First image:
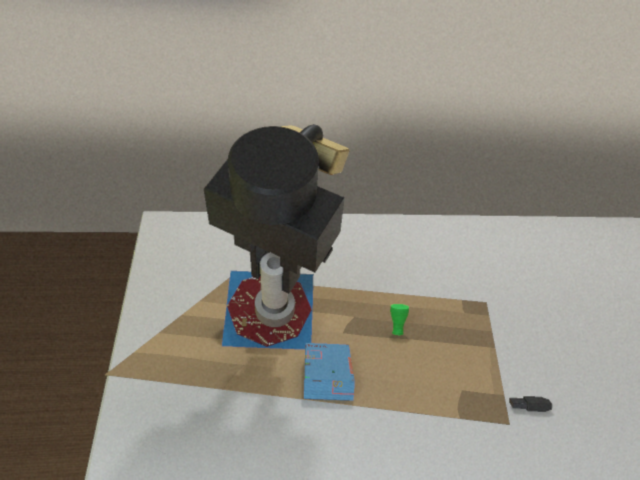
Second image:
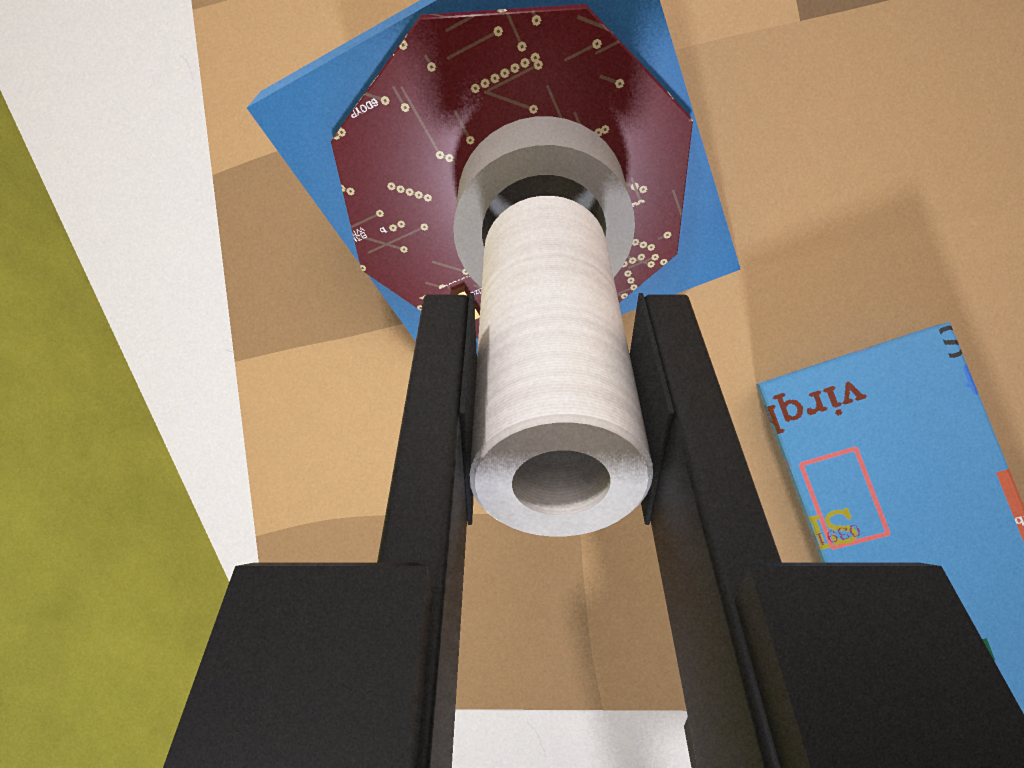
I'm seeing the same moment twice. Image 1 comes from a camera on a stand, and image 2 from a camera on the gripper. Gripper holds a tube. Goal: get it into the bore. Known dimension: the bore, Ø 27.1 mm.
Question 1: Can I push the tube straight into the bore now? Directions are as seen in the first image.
Yes. It's lined up and straight, so push it straight in.
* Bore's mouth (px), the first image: [274, 302]
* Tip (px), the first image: [274, 297]
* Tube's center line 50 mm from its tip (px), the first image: [274, 270]
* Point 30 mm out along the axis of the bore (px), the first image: [274, 286]
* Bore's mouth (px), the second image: [543, 234]
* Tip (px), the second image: [545, 252]
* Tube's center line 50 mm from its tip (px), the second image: [556, 420]
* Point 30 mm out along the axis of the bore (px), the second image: [549, 313]
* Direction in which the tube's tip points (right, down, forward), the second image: [0.00, -0.66, 0.75]
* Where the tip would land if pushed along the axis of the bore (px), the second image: [543, 233]
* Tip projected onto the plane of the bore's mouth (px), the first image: [274, 301]
